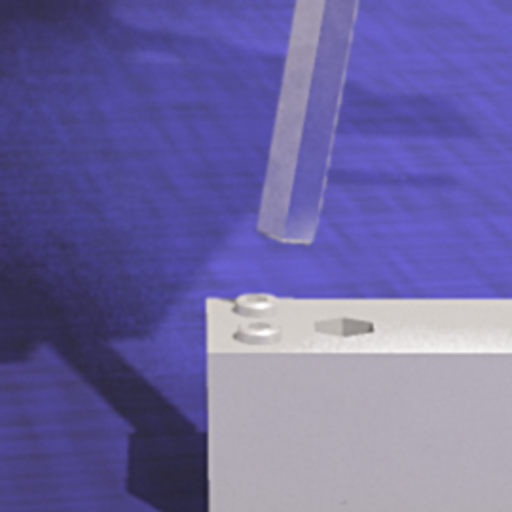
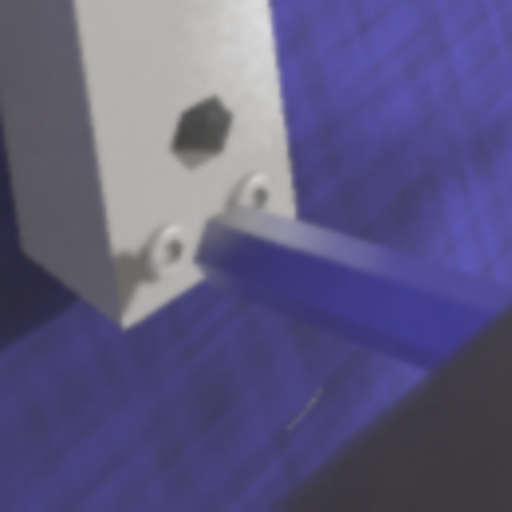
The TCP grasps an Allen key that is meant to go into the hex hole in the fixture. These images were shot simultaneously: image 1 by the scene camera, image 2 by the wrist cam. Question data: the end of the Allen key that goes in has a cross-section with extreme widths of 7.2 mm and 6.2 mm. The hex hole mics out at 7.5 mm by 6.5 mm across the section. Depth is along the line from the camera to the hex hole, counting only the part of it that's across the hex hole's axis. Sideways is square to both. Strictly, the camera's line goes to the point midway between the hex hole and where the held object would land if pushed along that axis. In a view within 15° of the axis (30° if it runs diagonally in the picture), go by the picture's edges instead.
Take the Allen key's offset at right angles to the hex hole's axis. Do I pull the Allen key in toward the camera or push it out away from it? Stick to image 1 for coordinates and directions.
Pull it in toward the camera, 4.0 mm.

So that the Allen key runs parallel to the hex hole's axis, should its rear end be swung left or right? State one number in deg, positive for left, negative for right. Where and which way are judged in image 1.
10

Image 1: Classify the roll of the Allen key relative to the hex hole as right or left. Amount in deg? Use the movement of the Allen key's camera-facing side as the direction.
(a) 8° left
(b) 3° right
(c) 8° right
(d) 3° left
a

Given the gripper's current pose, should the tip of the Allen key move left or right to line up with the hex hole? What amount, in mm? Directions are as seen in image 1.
right, 6.3 mm

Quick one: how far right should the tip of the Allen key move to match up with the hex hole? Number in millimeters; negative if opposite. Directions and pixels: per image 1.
6.3
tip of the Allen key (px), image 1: [286, 234]
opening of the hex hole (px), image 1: [344, 327]
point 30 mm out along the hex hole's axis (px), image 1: [346, 55]
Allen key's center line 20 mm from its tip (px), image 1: [317, 56]
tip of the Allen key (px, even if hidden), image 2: [224, 243]
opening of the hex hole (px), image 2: [202, 132]
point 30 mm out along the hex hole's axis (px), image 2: [392, 234]
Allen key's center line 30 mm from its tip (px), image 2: [426, 314]
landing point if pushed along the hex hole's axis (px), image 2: [172, 211]
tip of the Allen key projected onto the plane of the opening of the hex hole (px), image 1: [286, 315]

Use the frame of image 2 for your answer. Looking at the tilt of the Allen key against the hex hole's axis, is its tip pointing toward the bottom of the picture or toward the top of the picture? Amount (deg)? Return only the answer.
down, 6°

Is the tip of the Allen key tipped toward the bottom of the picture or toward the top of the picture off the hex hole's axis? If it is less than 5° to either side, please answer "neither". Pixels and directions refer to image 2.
down
